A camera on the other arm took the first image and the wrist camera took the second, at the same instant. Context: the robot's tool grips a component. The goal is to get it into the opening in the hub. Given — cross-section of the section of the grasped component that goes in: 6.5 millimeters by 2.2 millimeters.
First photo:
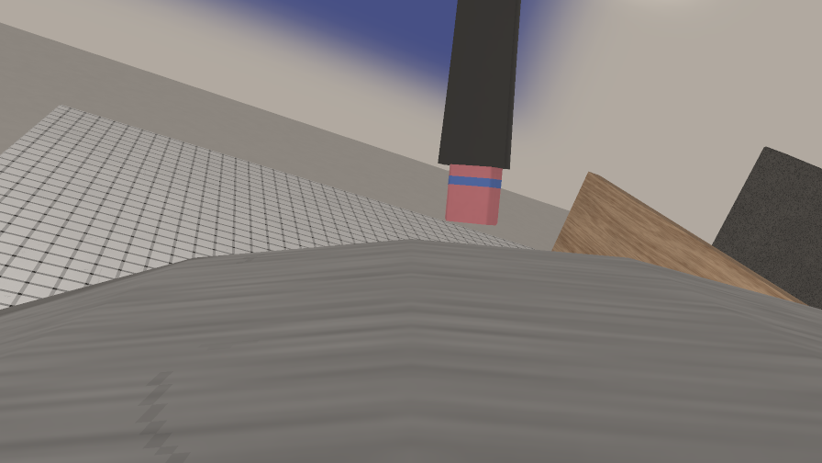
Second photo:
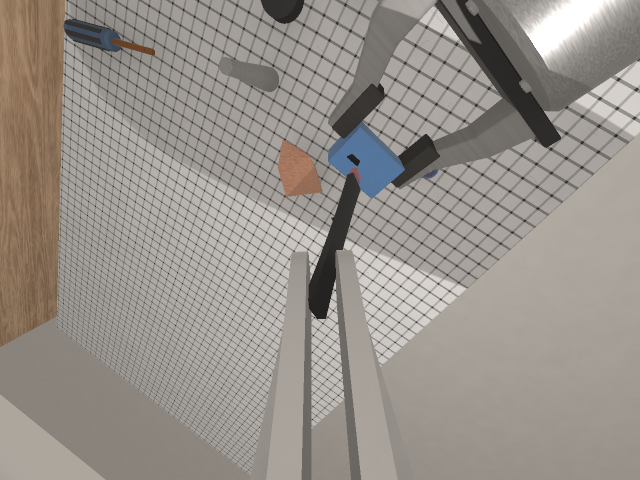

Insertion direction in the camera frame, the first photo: [0.00, 0.96, 0.27]
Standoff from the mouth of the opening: 1.56 cm
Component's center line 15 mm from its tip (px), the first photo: [480, 94]
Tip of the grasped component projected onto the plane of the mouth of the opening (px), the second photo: [354, 159]
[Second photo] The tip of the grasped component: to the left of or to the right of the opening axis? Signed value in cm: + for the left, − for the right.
-0.02
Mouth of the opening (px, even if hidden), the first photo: [464, 344]
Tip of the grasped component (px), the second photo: [356, 173]
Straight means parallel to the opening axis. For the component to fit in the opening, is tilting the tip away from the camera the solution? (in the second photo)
Yes
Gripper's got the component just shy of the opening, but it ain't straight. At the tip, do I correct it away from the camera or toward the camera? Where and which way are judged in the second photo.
Away
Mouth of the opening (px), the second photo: [354, 159]
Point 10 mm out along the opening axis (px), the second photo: [355, 168]
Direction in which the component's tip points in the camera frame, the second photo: [0.27, -0.67, 0.69]
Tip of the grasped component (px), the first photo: [468, 222]
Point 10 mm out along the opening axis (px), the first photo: [466, 267]
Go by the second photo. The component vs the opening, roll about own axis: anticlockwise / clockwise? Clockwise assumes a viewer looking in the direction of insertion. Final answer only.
Clockwise
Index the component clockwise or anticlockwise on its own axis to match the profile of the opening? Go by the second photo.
Anticlockwise
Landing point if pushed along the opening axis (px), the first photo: [465, 345]
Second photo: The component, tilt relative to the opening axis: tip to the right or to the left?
Right
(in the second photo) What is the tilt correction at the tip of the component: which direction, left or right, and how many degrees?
Left, 14°
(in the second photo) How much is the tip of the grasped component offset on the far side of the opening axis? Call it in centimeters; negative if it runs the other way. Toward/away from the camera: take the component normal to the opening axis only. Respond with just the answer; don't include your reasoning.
-0.02
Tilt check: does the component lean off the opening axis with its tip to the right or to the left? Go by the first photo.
Left
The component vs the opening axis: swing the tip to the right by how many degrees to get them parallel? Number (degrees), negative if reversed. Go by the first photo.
4
